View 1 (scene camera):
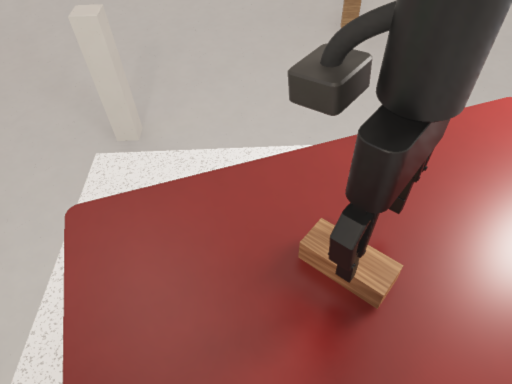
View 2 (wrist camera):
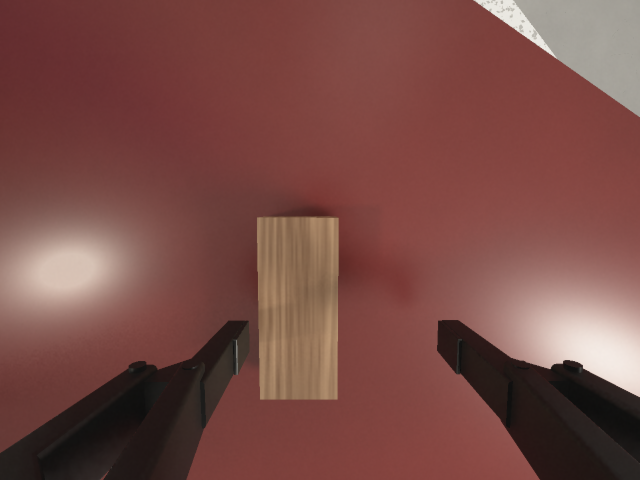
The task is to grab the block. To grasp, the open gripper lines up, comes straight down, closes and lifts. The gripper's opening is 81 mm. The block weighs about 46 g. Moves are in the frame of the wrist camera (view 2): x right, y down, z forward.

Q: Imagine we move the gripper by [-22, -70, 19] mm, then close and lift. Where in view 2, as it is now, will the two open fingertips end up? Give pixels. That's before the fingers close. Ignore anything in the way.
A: [213, 181] and [378, 180]

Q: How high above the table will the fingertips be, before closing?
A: 7 mm

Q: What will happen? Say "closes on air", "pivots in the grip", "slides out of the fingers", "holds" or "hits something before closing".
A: closes on air

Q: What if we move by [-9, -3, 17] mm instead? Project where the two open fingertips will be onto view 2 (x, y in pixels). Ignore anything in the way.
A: [237, 319] and [405, 318]

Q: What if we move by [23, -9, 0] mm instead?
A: [303, 316] and [491, 315]
